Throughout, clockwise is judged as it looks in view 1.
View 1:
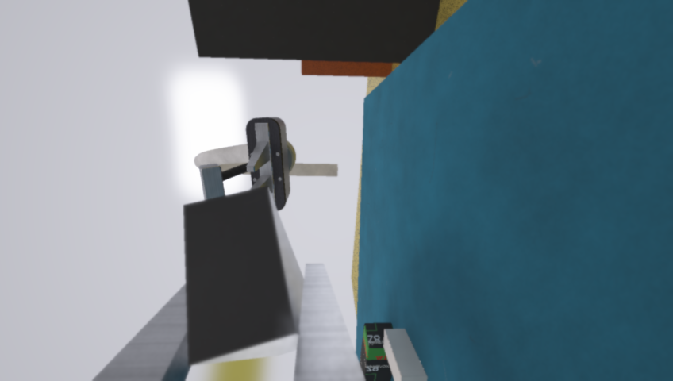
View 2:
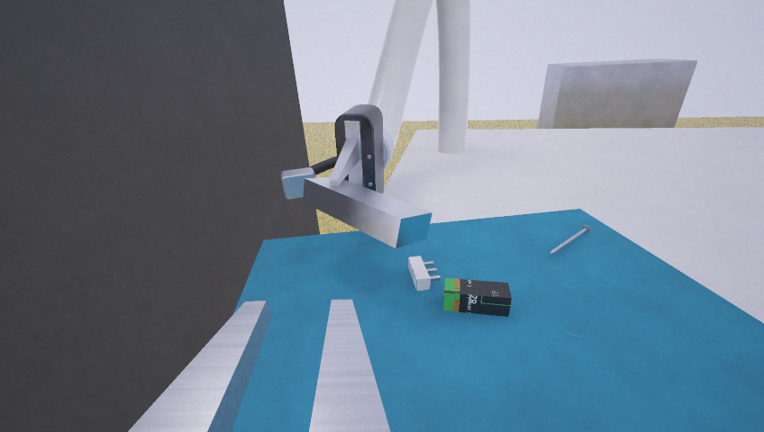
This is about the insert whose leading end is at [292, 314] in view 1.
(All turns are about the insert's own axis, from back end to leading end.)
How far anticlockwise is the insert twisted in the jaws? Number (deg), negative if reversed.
14
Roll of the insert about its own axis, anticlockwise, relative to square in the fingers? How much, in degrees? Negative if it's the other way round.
14
